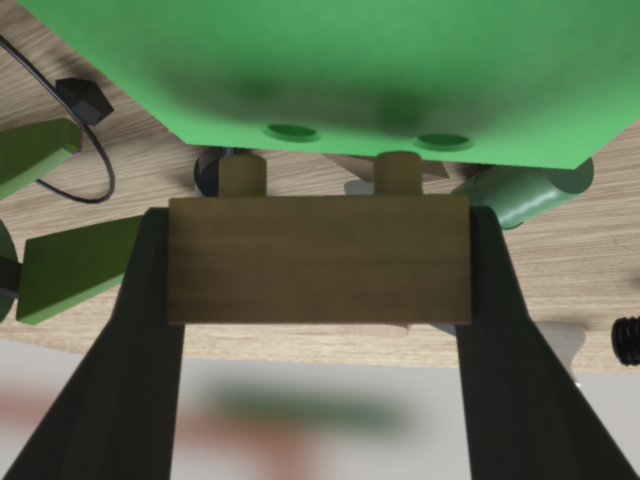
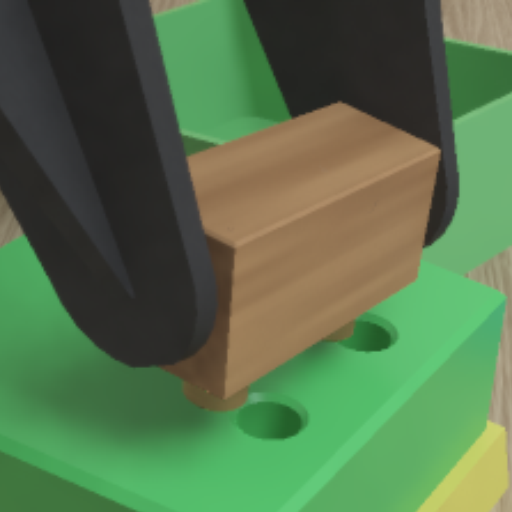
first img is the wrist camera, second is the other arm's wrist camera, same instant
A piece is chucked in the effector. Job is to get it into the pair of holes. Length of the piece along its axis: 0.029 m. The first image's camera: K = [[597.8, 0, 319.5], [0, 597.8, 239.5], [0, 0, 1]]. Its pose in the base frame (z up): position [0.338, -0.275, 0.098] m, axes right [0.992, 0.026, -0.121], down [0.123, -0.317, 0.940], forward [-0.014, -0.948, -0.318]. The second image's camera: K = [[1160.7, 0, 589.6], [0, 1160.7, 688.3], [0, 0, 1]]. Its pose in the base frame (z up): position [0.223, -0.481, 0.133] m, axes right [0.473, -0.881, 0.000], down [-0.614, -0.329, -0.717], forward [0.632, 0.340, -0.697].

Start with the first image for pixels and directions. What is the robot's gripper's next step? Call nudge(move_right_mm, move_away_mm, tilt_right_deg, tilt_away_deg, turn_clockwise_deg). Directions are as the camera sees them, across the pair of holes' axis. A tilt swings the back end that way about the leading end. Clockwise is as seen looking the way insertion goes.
nudge(7.8, 2.2, -6, -2, -3)
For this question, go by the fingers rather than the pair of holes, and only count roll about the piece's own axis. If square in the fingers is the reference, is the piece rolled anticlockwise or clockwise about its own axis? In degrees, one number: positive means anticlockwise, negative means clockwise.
4
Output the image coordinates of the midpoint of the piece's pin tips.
(319, 156)
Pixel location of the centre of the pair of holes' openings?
(365, 138)
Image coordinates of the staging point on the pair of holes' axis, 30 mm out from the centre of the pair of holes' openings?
(350, 306)
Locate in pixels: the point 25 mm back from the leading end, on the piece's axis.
(320, 300)
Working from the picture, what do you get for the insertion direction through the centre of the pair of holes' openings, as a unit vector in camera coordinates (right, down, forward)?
[0.10, -0.99, 0.11]
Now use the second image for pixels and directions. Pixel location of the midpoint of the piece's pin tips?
(273, 360)
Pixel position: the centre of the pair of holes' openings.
(318, 371)
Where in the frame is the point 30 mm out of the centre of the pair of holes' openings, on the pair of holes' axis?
(323, 177)
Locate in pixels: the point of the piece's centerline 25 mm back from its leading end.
(291, 190)
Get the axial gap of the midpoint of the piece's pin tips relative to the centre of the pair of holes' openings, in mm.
4.6 mm
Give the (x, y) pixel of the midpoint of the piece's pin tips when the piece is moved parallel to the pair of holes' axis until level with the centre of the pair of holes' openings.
(273, 387)
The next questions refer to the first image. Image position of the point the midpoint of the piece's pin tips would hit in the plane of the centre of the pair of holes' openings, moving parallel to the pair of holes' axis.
(322, 131)
